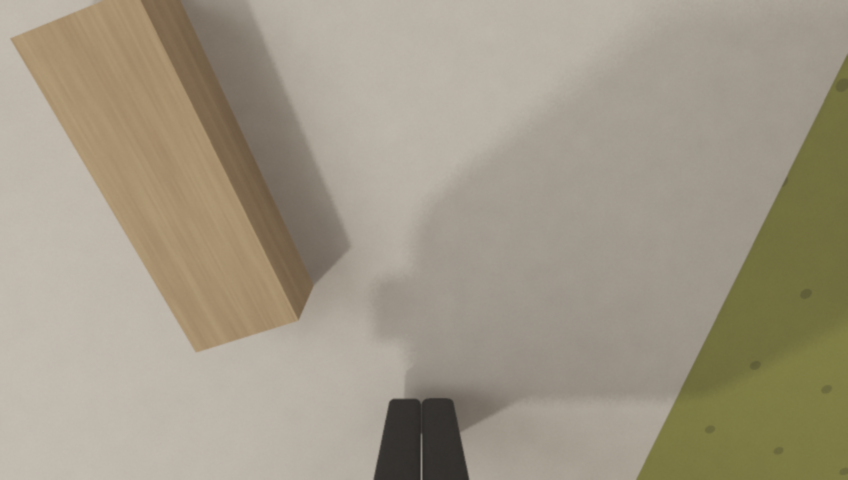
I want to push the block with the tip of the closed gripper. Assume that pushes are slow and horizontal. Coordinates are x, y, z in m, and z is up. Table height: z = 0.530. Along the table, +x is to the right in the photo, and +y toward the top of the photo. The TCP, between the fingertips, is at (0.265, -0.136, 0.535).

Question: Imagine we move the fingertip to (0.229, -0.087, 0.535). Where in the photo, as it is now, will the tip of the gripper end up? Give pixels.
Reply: (237, 231)

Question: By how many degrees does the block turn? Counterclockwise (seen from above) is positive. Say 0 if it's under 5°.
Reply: 0
